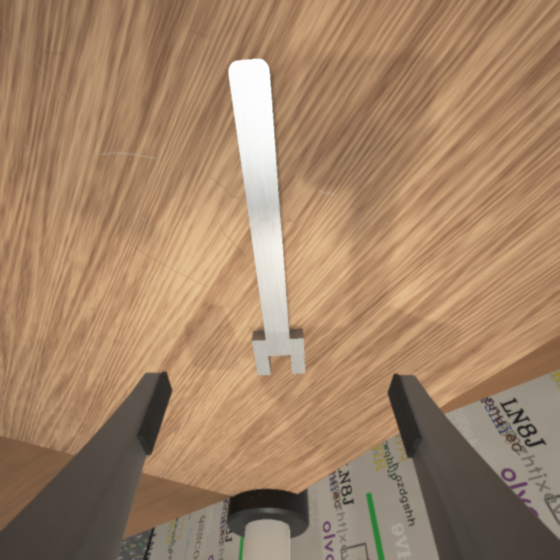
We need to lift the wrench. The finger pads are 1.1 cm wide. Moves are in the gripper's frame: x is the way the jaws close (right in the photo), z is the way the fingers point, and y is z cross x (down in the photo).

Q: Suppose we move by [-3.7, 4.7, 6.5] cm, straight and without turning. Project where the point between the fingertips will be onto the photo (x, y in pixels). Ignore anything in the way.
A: [220, 340]

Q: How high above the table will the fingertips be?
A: 0.1 cm

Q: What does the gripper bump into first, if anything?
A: The wrench

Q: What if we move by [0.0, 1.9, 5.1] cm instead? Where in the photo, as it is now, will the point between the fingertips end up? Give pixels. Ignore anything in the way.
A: [280, 323]

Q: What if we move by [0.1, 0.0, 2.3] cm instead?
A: [282, 336]

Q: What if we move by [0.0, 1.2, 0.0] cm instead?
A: [279, 400]

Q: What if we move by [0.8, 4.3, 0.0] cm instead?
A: [298, 442]

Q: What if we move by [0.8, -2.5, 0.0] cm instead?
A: [304, 333]

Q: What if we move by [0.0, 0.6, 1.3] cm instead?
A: [279, 364]

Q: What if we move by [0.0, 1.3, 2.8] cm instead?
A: [280, 348]
